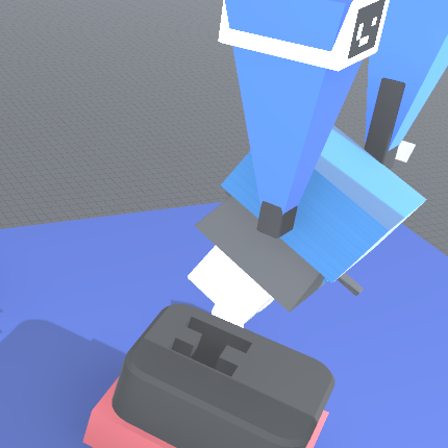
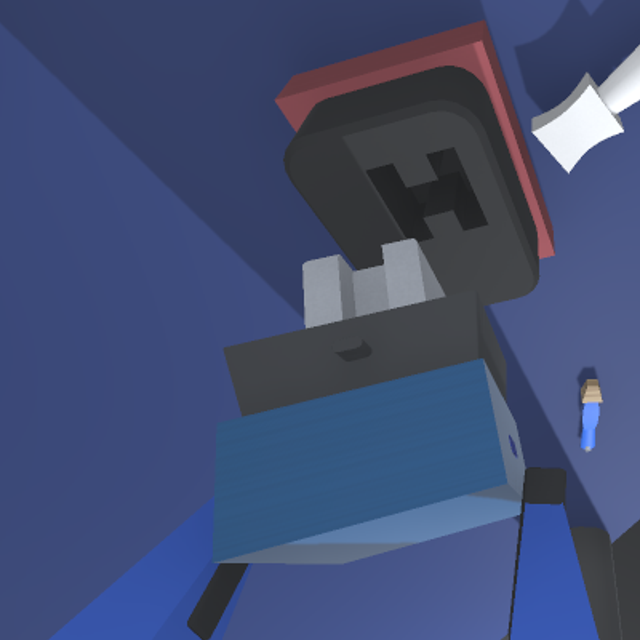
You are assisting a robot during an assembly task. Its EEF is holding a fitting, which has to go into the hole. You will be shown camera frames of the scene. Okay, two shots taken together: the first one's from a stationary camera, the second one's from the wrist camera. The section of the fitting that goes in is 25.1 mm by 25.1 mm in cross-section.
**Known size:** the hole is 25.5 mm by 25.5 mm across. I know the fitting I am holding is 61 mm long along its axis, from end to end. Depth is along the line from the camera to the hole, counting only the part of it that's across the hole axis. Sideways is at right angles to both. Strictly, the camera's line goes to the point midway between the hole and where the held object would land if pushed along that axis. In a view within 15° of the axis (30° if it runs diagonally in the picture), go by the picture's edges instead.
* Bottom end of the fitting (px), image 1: [226, 292]
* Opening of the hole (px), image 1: [210, 345]
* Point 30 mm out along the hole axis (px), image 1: [234, 284]
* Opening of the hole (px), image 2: [430, 199]
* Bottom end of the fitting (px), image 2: [380, 277]
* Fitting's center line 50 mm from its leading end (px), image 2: [404, 478]
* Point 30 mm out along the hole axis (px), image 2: [416, 266]
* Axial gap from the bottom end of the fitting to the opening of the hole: 31.3 mm
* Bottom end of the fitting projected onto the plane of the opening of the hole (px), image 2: [400, 206]
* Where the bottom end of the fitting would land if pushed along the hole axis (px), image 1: [202, 356]

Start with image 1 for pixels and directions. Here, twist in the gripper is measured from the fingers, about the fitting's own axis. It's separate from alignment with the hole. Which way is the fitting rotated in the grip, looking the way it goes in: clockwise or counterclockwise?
counterclockwise

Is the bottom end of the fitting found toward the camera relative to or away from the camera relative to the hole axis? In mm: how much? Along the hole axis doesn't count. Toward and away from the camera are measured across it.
Toward, 8.9 mm

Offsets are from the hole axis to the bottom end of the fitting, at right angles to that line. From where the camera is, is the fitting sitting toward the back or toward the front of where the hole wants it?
front

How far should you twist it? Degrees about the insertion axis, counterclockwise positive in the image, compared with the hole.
+9

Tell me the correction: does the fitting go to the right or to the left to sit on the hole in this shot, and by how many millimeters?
To the right, 1.4 millimeters

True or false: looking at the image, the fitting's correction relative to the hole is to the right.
True
